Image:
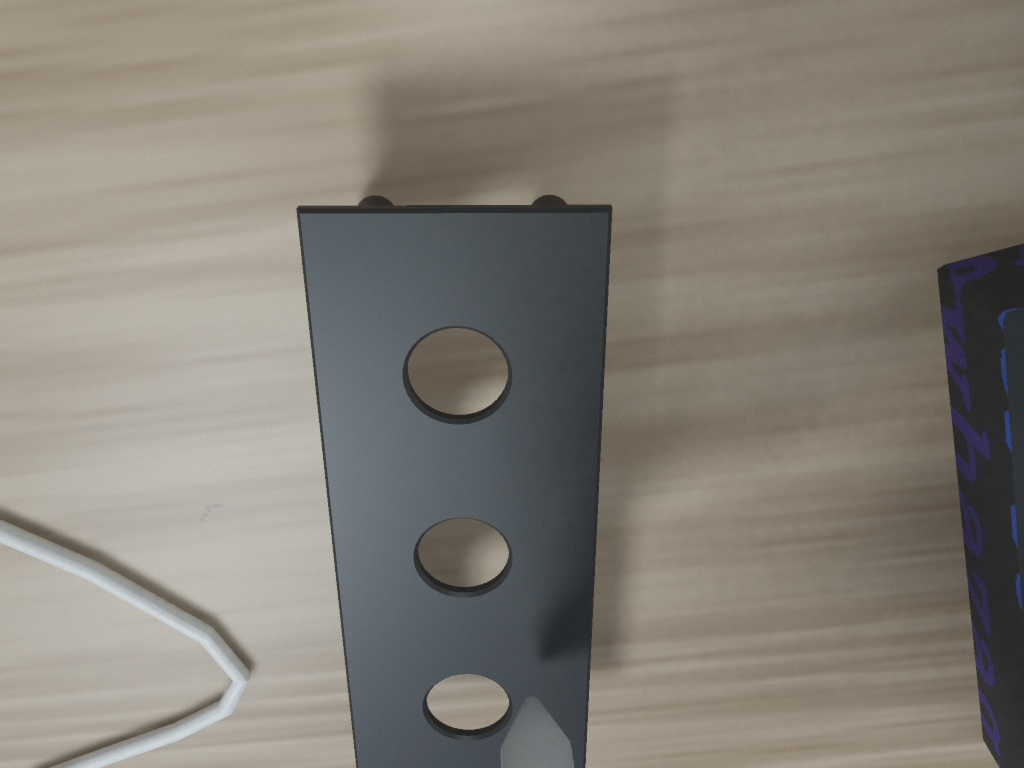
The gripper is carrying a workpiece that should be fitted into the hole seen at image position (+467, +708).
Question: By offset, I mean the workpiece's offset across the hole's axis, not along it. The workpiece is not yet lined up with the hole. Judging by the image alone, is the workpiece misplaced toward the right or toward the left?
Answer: Toward the right
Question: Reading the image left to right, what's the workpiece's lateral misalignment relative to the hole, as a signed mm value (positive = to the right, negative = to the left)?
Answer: +8.1 mm
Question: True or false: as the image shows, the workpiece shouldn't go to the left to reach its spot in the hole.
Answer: False
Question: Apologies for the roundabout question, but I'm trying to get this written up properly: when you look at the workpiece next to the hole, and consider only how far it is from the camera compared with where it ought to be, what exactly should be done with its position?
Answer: Move it farther from the camera
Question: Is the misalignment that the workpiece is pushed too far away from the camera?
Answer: No
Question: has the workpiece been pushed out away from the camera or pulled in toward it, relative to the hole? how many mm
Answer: pulled in toward the camera, 6.2 mm
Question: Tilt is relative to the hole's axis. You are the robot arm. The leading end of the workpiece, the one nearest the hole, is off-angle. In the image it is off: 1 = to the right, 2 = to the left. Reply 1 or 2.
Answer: 2
